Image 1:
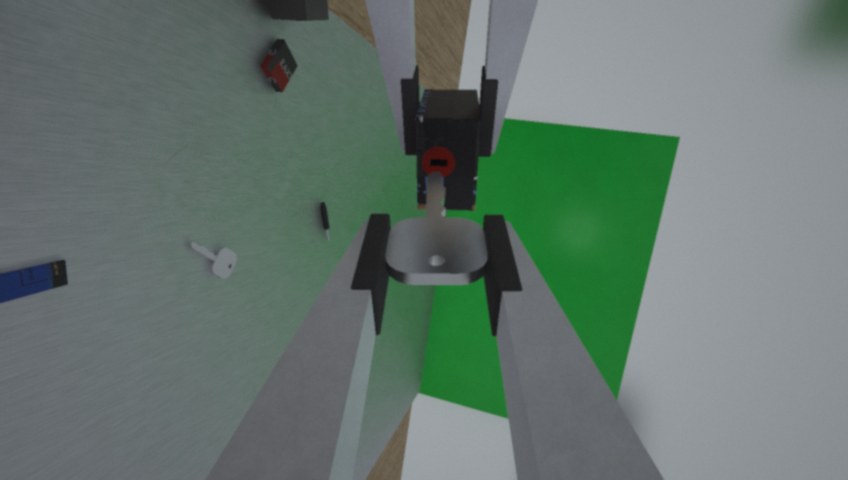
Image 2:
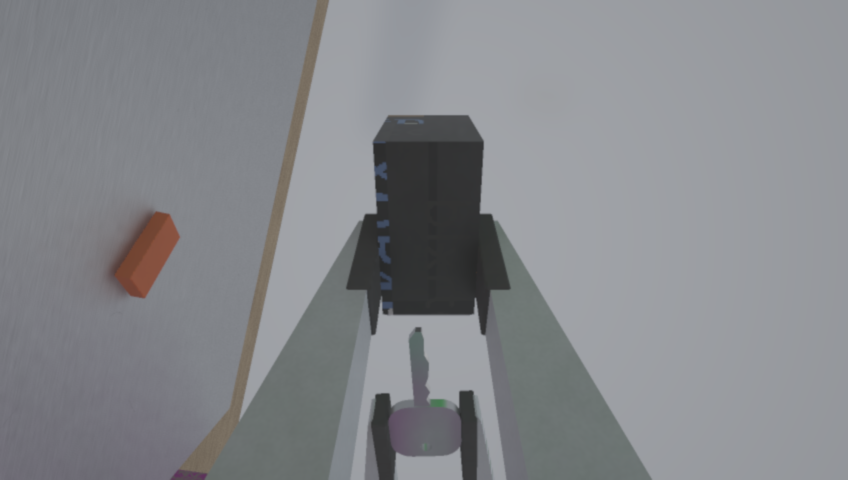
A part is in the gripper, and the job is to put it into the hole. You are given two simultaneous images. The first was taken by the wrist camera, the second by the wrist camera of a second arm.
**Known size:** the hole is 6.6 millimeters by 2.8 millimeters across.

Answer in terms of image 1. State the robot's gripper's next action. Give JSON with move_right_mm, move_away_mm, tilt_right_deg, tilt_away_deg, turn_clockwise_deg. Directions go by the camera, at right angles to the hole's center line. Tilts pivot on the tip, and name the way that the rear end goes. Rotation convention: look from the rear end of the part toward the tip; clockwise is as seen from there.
{"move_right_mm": 0.0, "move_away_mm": 1.6, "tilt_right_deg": -3, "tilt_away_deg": -1, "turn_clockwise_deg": 0}
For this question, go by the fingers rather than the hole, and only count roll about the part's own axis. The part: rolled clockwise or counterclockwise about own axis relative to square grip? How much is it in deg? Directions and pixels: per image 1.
0 degrees
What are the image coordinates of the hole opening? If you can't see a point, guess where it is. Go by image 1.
[438, 162]
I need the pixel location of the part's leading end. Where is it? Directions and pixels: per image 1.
[437, 174]
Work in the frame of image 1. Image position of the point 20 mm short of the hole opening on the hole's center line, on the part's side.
[435, 185]
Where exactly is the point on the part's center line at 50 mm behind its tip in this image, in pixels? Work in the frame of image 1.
[436, 265]
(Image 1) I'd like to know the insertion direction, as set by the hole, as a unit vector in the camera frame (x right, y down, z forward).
[0.07, -0.54, 0.84]
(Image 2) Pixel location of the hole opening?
[417, 284]
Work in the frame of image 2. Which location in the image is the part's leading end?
[418, 329]
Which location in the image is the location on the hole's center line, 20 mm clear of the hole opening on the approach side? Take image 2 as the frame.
[418, 340]
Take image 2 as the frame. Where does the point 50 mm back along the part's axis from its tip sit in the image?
[426, 442]
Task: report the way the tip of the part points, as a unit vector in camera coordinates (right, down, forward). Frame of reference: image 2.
[-0.05, -0.90, -0.44]
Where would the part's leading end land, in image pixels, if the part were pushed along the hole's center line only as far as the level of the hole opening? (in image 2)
[417, 287]
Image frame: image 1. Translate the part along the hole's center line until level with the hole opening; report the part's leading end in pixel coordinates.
[439, 158]
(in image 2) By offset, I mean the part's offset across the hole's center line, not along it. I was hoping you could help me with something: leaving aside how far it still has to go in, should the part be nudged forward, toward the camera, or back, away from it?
back
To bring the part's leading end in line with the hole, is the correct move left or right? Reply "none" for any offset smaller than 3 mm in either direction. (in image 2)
none
